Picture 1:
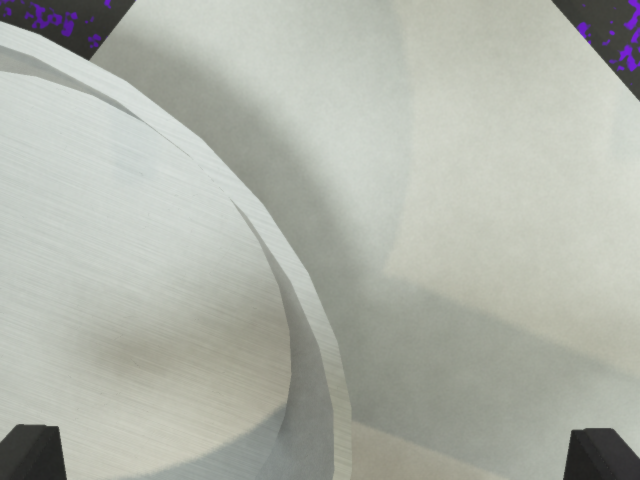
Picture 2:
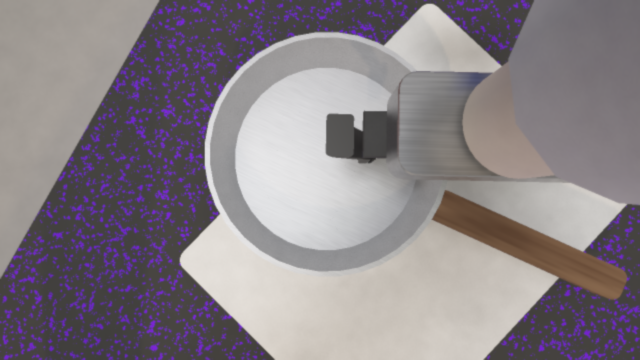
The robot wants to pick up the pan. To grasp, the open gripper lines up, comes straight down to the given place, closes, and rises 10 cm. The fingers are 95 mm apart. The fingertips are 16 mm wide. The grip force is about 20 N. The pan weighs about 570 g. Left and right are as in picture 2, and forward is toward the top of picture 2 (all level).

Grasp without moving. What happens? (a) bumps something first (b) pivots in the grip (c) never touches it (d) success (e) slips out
c
